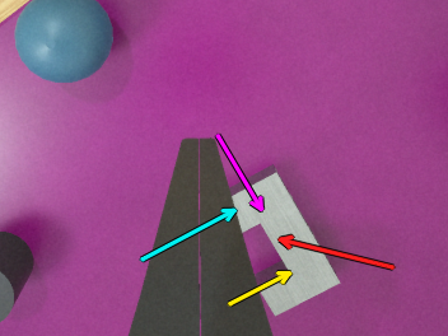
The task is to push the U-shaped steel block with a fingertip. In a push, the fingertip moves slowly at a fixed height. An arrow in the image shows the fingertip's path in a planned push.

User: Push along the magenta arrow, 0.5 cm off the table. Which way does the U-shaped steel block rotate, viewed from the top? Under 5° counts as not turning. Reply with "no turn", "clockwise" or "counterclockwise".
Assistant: no turn
